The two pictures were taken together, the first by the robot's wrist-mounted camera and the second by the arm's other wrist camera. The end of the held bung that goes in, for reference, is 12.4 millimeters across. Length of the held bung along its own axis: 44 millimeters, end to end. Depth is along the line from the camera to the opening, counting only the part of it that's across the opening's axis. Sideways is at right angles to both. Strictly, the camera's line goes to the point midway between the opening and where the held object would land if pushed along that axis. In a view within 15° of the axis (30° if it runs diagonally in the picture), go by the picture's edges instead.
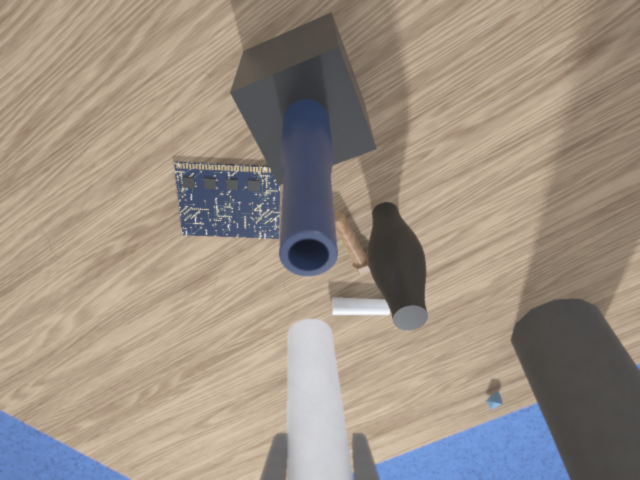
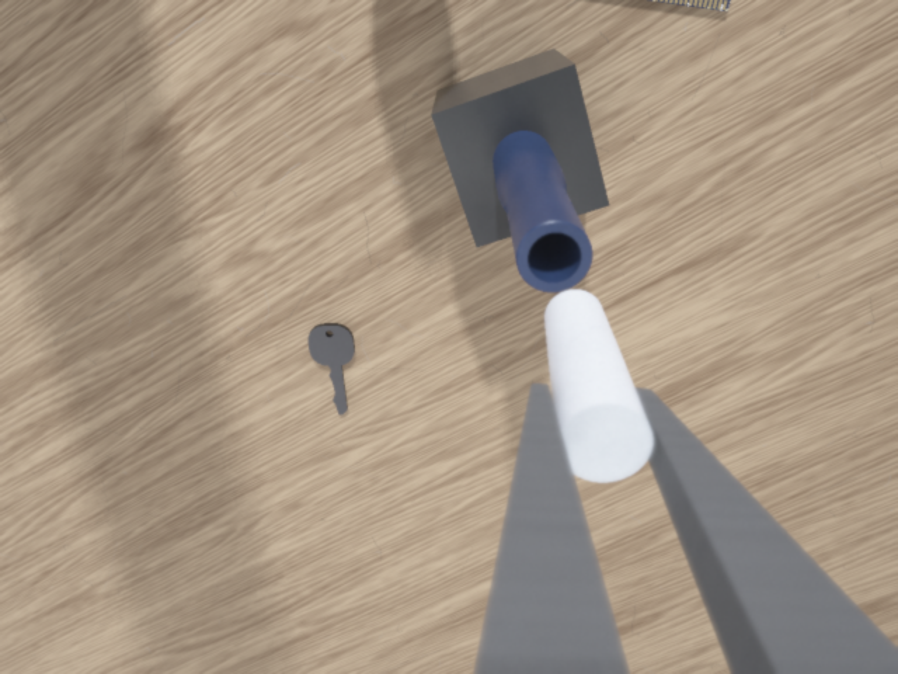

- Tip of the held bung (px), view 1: [309, 334]
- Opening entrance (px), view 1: [308, 255]
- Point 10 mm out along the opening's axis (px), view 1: [308, 276]
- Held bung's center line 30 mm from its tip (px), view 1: [317, 443]
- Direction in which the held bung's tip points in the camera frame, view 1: [-0.07, -0.61, 0.79]
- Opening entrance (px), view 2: [554, 258]
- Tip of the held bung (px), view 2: [573, 316]
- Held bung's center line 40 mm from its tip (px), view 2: [601, 429]
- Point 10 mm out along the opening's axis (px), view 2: [559, 273]
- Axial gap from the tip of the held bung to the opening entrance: 33 mm
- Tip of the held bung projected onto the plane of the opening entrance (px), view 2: [554, 258]
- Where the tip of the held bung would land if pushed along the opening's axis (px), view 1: [308, 255]
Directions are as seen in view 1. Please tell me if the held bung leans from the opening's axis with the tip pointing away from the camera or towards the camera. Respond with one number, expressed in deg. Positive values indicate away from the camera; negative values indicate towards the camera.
-1
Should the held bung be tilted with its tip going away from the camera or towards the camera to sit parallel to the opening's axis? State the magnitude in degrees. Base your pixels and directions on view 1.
Away, 1 deg
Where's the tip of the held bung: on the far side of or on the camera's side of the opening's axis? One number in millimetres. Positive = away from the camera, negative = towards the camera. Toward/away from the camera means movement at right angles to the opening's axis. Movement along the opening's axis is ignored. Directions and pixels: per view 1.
0
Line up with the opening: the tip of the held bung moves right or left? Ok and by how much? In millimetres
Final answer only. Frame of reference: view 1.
0 mm
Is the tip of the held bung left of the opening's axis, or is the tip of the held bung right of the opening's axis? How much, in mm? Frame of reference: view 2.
0 mm
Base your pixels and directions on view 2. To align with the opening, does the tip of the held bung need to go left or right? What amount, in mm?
0 mm
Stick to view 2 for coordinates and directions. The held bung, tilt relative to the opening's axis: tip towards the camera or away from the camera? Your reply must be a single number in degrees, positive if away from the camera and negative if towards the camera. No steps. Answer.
2
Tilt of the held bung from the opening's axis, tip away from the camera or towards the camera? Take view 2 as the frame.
Away
